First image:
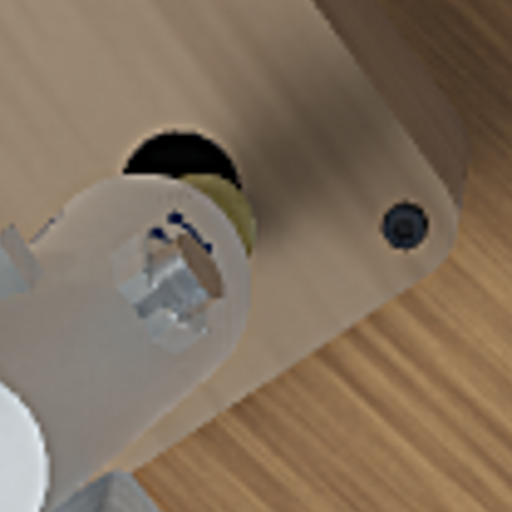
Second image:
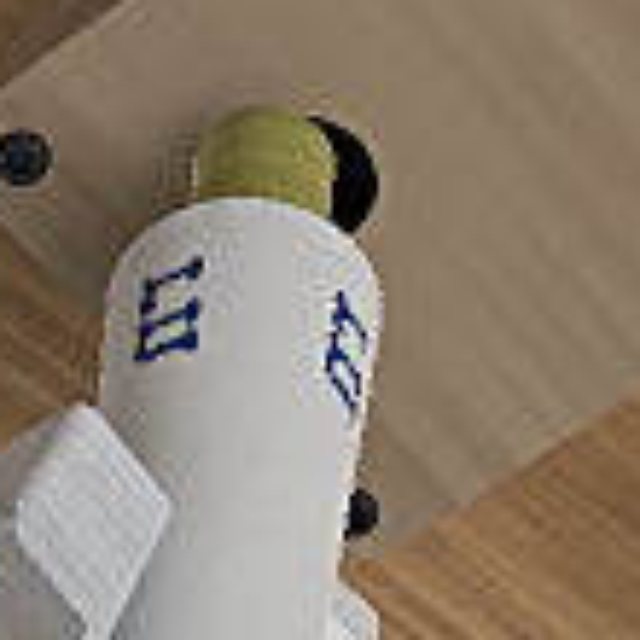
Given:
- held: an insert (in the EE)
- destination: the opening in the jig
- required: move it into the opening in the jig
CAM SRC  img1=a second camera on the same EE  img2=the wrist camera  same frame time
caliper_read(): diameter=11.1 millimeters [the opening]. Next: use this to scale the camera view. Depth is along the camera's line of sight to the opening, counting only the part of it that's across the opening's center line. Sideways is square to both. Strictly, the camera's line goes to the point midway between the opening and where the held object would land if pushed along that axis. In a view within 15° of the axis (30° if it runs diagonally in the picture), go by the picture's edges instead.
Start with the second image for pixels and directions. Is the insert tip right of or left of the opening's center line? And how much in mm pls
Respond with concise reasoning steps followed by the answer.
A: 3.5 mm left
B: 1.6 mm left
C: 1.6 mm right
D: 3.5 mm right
Tip at [266, 160], opening at [305, 183]
Gap along the axis ≈ 2.2 mm
Pushed straight in, it lands at [269, 149]
Its miss has a component of 43.6 px left
Scale that way ≈ 12.38 px/mm
Offset = 43.6 / 12.38 = 3.5 mm
Final answer: A

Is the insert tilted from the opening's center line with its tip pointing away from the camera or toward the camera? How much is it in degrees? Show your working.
If it were straight, the insert would be seen about 27° from end-on
It's seen about 32° from end-on
Its tail end leans 32 - 27 = 5° away from the camera, so its tip points toward the camera
Final answer: toward, 5 degrees

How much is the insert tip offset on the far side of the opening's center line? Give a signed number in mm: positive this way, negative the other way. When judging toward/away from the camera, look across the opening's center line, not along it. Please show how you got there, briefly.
The second image: tip at [266, 160], opening at [305, 183]
The first image: tip at [203, 227], opening at [180, 189]
Let g be the gap along the axis, d the offset away from the second image's camera, and s the offset to the right in the second image
s ≈ -3.5 mm
In the second image it looks -0.9 mm out along the axis: 0.45 g + 0.89 d + 0.02 s = -0.9
In the first image it looks 2.0 mm out along the axis: 0.38 g - 0.9 d + 0.2 s = 2.0
Solving: g = 2.2 mm, d = -2.1 mm
Final answer: -2.1

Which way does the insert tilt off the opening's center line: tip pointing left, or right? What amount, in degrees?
left, 5 degrees

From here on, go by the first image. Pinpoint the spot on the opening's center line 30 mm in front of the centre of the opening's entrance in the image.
[107, 309]

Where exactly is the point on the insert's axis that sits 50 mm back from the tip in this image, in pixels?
[27, 394]

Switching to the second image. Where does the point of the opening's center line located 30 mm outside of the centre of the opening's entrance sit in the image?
[250, 372]

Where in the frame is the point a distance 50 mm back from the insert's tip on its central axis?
[207, 594]

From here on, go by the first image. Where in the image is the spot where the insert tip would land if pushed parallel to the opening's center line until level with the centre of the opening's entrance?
[207, 220]

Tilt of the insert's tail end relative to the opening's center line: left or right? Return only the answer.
left

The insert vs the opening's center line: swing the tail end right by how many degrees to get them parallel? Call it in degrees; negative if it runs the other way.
6
